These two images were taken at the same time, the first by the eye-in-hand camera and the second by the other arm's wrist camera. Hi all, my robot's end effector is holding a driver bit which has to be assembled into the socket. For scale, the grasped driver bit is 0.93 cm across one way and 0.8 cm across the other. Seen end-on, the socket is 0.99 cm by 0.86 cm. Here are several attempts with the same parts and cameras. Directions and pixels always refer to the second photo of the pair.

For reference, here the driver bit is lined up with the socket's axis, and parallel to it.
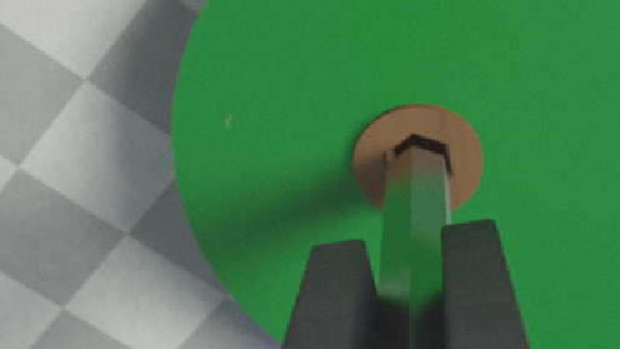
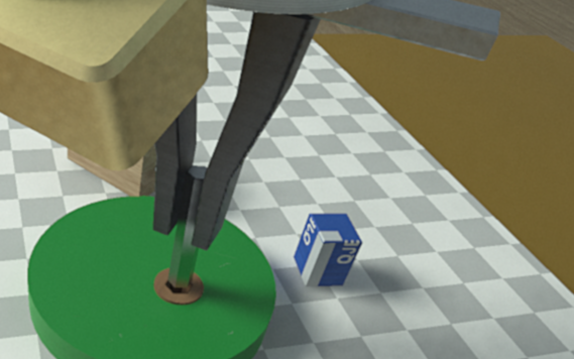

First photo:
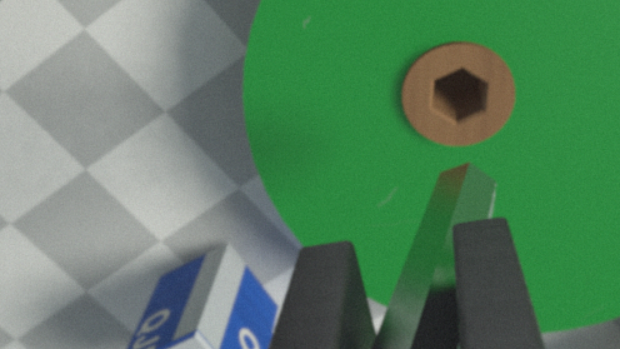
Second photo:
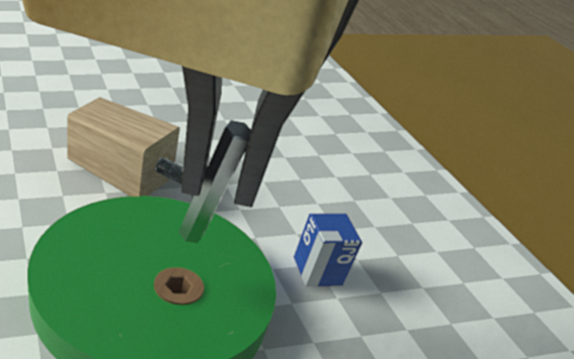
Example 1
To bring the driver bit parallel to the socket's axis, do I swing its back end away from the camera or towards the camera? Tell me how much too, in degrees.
away, 8°
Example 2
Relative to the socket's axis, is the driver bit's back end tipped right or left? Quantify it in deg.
right, 10°

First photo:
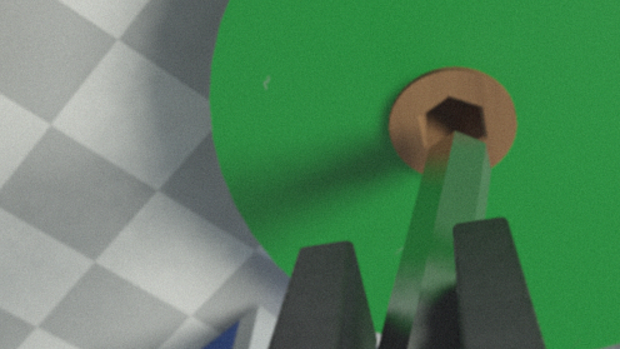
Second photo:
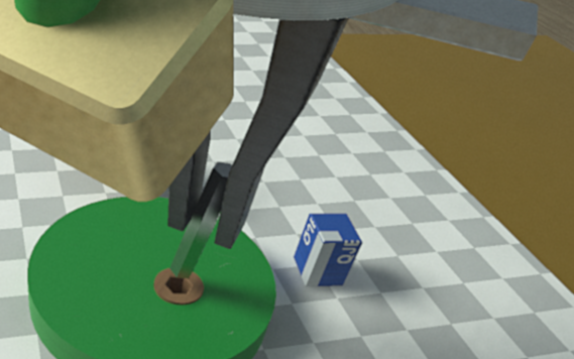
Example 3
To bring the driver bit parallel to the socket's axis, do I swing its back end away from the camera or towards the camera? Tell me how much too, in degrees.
away, 3°
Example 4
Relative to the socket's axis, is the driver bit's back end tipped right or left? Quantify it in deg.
right, 9°

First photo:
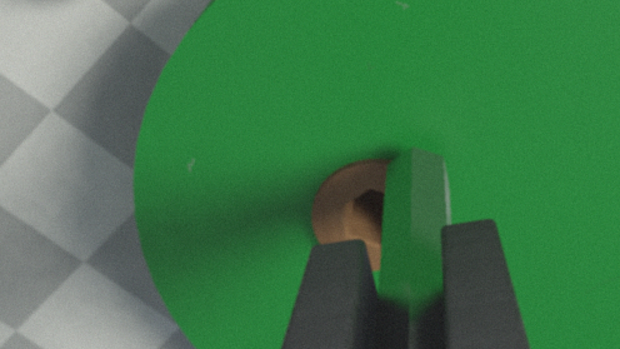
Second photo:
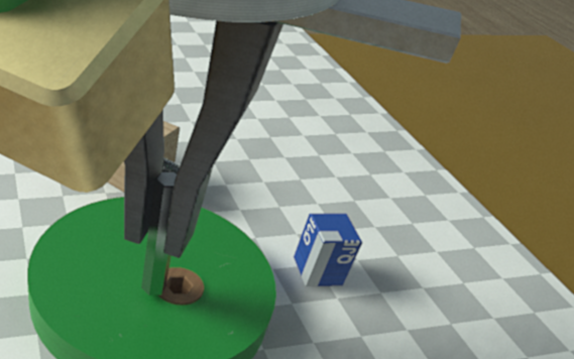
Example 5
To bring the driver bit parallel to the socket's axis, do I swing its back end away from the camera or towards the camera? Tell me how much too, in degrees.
0°
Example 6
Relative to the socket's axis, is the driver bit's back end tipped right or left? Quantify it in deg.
0°

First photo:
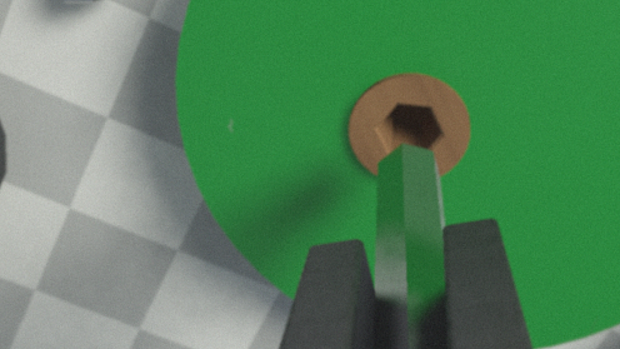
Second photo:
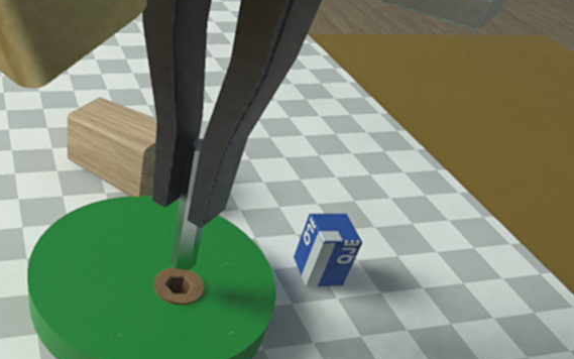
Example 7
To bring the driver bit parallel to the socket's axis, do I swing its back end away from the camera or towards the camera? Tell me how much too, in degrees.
towards, 2°
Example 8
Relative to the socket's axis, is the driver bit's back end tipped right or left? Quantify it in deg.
left, 1°
